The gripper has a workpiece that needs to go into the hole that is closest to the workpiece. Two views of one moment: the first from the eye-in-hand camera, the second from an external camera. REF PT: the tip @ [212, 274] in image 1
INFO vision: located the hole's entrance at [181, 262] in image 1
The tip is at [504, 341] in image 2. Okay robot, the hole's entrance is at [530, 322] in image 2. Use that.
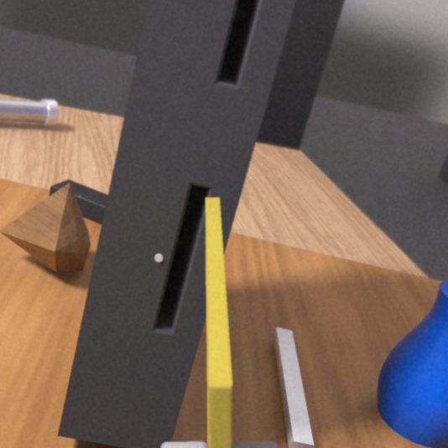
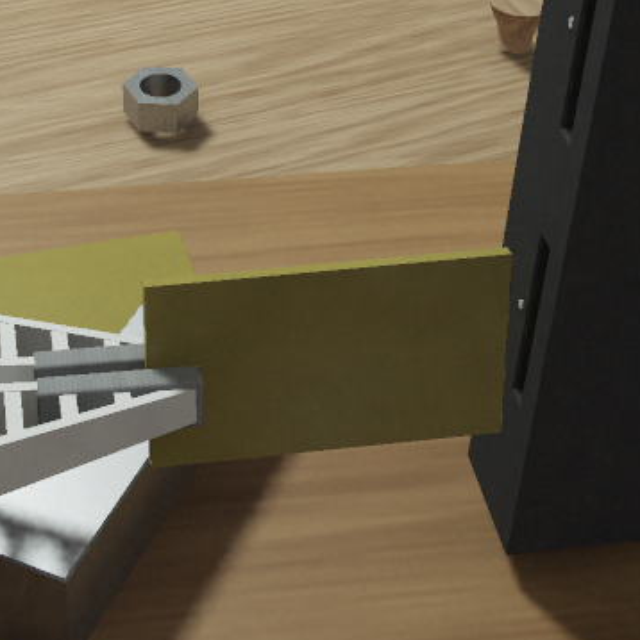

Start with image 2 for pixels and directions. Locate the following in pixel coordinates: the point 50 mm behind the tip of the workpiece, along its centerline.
[253, 365]
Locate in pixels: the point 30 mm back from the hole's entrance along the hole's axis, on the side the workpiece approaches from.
[384, 336]
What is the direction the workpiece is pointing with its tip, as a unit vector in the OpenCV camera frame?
[0.99, -0.09, 0.11]
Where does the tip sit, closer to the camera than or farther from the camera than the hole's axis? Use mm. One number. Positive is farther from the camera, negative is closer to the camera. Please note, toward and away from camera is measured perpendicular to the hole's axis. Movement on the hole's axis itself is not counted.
-7.0
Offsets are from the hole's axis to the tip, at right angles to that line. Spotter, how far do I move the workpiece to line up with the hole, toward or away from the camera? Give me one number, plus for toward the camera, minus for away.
-7.0 mm
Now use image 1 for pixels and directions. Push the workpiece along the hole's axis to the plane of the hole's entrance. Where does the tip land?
[212, 260]
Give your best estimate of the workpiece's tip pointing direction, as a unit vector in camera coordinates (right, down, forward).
[-0.05, -0.36, 0.93]
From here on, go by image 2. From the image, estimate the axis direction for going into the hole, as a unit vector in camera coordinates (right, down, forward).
[0.99, -0.09, 0.11]
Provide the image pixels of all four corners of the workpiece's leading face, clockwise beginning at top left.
[507, 247], [512, 253], [501, 432], [496, 424]
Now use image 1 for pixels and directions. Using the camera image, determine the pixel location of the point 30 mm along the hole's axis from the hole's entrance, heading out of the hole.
[177, 325]
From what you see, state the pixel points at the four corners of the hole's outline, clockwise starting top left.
[191, 185], [209, 189], [171, 333], [154, 329]
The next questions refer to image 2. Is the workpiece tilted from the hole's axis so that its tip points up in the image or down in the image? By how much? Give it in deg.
0 deg
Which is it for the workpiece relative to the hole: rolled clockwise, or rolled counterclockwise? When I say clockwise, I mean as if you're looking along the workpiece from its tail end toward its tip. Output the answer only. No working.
Counterclockwise
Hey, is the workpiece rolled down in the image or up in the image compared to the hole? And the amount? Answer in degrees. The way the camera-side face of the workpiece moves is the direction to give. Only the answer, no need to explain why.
Up, 14 deg
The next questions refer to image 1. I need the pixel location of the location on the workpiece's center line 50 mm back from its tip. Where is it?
[217, 408]
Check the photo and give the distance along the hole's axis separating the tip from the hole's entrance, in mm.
7.8 mm
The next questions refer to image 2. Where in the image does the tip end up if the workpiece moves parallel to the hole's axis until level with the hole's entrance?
[543, 338]
